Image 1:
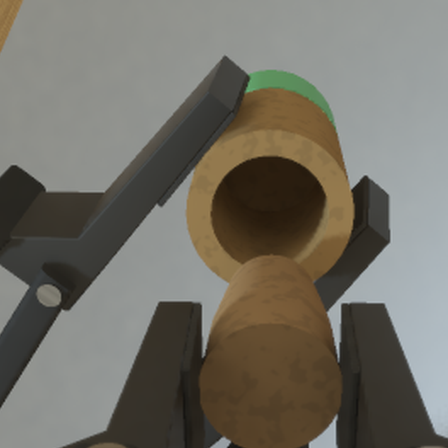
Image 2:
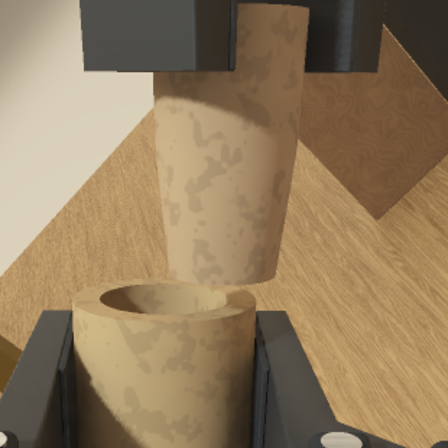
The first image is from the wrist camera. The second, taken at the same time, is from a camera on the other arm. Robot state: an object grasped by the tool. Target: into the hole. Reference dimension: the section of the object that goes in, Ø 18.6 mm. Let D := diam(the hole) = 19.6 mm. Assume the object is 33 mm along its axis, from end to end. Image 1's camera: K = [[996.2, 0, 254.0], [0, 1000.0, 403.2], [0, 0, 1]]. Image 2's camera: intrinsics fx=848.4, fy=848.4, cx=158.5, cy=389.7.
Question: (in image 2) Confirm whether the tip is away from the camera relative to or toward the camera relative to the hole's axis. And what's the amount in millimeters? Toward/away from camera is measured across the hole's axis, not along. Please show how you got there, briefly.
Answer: Image 2: tip at (222, 273), hole at (164, 298)
Image 1: tip at (271, 297), hole at (269, 214)
Let g be the gap along the axis, d the offset away from image 2's camera, and s the offset to the right in image 2
s ≈ 8.3 mm
In image 2 it looks 3.4 mm out along the axis: 0.97 g + 0.24 d - 0.01 s = 3.4
In image 1 it looks 13.3 mm out along the axis: 0.3 g - 0.72 d + 0.62 s = 13.3
Solving: g = 5.8 mm, d = -8.9 mm
Answer: toward, 8.9 mm
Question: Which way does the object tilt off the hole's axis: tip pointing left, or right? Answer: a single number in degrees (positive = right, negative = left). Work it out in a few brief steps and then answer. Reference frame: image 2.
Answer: Tip at (222, 273)
20 mm back along its center line: (226, 122)
If it were straight, that would be at (226, 122)
The difference has a component of 0.0 px right
At about 7.68 px/mm, that's 0.0 / 7.68 = 0.0 mm
Its rear end leans asin(0.0 / 20) = 0° that way
Answer: 0
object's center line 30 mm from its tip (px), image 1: (270, 378)
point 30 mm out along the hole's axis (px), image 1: (268, 281)
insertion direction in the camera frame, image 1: [0.02, -0.47, 0.88]
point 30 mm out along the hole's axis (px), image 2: (165, 87)
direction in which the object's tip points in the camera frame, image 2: [0.00, 0.94, 0.34]
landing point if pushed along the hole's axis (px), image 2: (221, 313)
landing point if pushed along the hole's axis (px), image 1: (271, 284)
